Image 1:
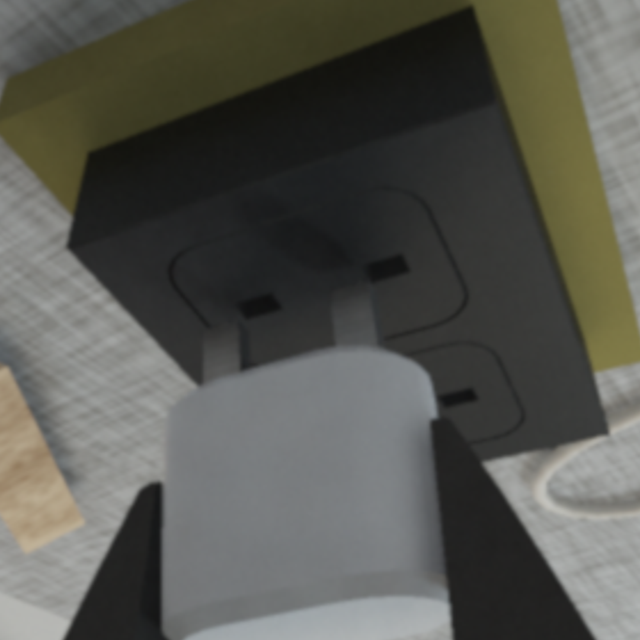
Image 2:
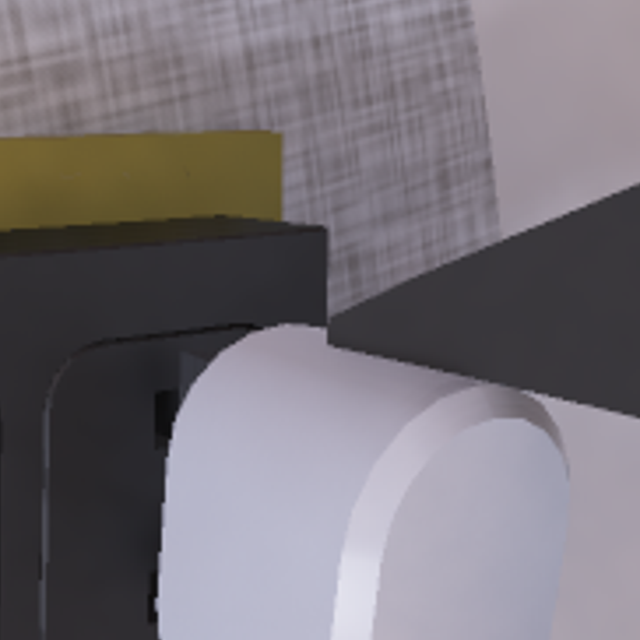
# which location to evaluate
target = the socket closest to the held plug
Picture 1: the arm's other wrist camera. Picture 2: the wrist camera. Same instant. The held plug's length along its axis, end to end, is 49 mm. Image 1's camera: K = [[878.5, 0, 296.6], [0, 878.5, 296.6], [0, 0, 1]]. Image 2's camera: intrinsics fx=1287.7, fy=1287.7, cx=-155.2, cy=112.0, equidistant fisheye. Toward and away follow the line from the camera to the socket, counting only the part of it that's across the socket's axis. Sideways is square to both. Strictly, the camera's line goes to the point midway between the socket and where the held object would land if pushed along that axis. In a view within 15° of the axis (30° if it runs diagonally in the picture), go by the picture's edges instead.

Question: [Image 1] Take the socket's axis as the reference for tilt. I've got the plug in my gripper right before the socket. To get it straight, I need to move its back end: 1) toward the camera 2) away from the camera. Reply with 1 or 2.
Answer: 1
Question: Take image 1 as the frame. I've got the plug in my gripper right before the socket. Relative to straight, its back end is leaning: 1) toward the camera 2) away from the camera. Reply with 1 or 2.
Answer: 2
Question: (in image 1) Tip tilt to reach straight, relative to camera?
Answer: 6° away from the camera.
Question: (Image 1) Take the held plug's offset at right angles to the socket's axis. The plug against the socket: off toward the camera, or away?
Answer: away
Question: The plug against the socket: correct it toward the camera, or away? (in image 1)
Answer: toward the camera
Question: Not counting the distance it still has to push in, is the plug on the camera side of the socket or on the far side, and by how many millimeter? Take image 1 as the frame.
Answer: On the far side, 2 mm.
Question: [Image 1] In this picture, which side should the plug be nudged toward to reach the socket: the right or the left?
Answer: It should be nudged toward the right.
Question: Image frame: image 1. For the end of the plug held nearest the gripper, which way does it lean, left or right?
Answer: right
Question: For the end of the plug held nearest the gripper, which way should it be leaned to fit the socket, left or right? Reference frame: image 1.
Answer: left
